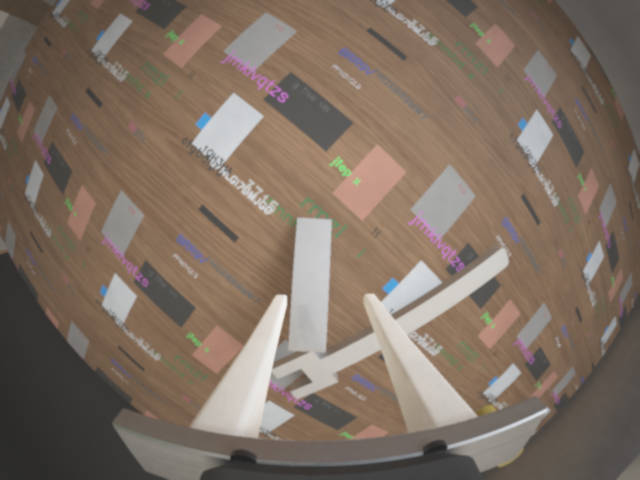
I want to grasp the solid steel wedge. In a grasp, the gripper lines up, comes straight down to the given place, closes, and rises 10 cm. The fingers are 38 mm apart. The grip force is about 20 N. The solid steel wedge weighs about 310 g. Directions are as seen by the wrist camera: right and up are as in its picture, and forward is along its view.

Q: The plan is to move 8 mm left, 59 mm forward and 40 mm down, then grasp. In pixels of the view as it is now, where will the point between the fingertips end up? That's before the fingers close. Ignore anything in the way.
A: (312, 333)

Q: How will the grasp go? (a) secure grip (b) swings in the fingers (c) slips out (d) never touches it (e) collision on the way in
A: d
